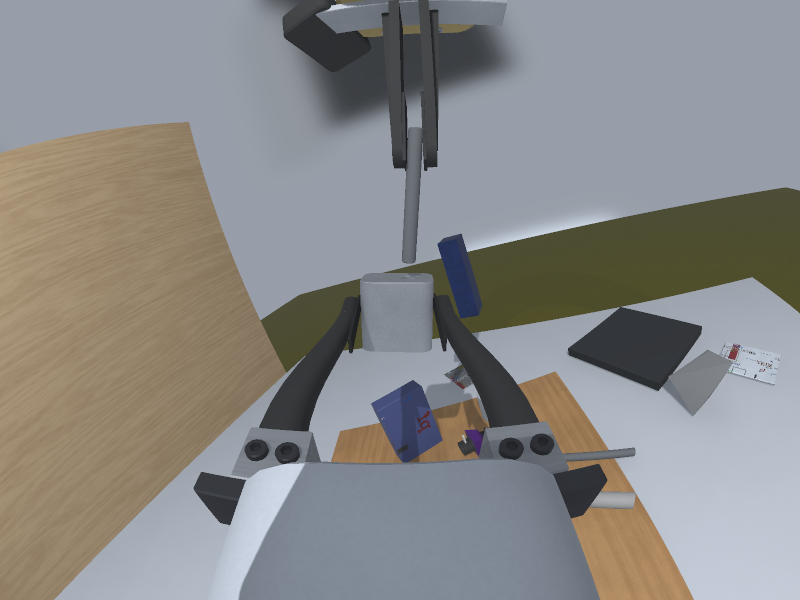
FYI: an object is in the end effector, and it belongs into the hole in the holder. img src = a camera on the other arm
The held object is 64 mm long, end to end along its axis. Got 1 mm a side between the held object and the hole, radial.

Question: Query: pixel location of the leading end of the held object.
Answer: (408, 261)
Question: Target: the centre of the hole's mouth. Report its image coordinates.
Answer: (410, 277)
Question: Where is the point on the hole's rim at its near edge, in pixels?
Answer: (410, 279)
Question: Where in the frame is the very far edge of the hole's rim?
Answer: (410, 275)
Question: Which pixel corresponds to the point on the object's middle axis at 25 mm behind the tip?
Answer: (411, 210)
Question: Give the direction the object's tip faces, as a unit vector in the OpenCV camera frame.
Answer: [-0.05, 0.91, 0.41]
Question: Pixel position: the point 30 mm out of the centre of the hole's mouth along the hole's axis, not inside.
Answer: (410, 216)
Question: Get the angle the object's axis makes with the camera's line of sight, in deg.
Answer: 72
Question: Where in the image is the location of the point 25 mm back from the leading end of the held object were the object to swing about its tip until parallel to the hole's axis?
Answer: (408, 210)
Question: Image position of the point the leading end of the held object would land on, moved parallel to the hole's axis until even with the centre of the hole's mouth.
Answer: (408, 277)
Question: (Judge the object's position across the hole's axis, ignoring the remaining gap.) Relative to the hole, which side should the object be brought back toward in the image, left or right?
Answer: Right
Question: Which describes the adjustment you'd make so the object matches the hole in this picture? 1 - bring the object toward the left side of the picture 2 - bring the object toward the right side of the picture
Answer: 2
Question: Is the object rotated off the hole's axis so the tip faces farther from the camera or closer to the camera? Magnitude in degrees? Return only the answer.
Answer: 8° farther
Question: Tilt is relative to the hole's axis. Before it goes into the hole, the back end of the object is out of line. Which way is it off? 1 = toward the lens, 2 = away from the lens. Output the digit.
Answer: 1
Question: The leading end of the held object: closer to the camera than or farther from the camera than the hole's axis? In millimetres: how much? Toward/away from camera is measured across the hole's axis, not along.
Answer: Unclear from this view: probably between 4.0 mm closer and 6.0 mm farther. A closer look or another angle would help.
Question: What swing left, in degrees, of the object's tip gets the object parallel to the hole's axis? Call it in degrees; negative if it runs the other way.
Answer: -3
